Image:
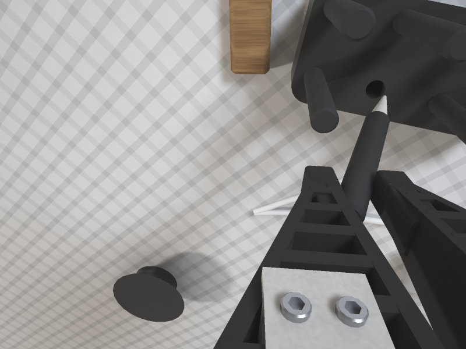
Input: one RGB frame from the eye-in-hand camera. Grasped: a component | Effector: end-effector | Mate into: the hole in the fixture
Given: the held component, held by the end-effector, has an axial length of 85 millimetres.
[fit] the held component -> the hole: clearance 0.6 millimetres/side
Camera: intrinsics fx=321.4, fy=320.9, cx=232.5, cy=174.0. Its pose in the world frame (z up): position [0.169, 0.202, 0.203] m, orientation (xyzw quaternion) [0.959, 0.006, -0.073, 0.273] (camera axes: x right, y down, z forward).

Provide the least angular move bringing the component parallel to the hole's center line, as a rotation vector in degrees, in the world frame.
[-9, 19, 0]
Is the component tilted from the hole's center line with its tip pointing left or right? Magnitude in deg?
19 degrees right
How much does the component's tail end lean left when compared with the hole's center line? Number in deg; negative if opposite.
19
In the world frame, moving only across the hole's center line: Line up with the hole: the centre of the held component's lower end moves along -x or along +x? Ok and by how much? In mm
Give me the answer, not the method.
1.6 mm -x
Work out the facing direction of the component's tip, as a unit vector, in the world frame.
[0.32, 0.15, -0.93]
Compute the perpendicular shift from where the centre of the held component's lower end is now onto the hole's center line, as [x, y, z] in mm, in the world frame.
[-1.6, -0.1, 0.0]
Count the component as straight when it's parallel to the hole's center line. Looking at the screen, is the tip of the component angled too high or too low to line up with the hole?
Too high
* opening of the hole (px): (375, 89)
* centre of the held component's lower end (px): (384, 96)
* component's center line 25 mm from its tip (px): (376, 122)
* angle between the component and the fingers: 27 degrees
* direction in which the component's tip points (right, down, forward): [0.45, -0.60, 0.66]
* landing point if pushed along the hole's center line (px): (378, 89)
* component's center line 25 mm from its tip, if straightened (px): (399, 115)
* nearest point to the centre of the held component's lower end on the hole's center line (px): (381, 96)
